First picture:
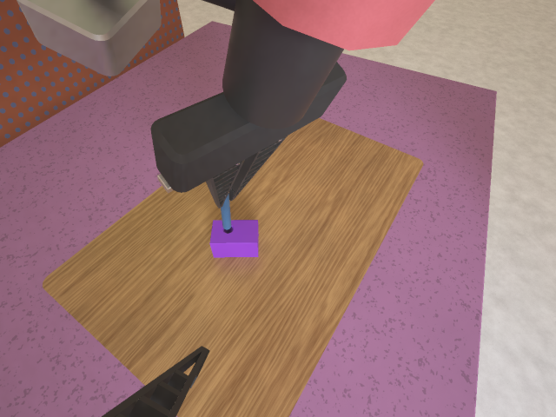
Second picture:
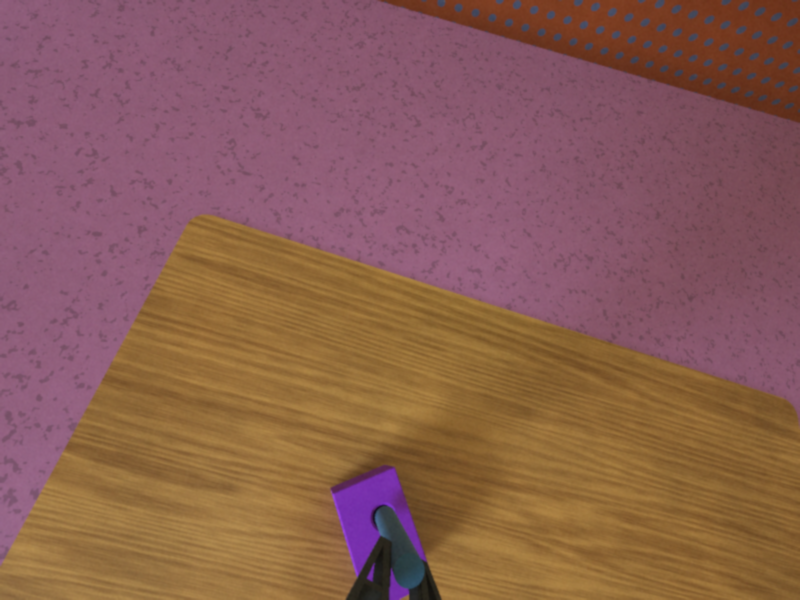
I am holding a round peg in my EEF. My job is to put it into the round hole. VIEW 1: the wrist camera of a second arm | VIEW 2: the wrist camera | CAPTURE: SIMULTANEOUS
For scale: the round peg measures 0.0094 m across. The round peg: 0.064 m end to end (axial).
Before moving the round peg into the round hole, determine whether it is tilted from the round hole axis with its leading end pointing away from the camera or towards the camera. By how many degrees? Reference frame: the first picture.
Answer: Away, 5°
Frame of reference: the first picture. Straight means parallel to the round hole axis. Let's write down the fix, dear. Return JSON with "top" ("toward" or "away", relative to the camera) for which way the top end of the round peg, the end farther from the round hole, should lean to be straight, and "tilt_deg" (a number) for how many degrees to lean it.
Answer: {"top": "away", "tilt_deg": 5}
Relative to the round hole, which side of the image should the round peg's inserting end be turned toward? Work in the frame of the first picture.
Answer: Right
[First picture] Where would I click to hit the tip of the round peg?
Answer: (227, 225)
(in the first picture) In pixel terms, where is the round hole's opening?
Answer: (228, 228)
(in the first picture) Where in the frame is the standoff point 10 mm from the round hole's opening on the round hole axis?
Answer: (227, 223)
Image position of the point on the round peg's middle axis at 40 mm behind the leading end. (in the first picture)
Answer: (225, 205)
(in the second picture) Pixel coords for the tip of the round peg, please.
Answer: (385, 517)
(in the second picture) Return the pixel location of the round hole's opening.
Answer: (383, 517)
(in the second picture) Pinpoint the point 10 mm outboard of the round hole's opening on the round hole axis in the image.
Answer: (387, 520)
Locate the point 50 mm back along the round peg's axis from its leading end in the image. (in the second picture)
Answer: (402, 555)
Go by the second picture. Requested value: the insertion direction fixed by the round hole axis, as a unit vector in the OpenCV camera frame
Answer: [-0.20, 0.34, 0.92]
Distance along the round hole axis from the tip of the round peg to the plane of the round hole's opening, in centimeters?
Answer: 0.55 cm
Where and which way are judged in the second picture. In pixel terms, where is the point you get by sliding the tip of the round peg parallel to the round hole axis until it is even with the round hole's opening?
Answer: (383, 515)
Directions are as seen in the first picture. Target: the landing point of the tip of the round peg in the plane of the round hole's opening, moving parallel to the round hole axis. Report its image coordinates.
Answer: (227, 228)
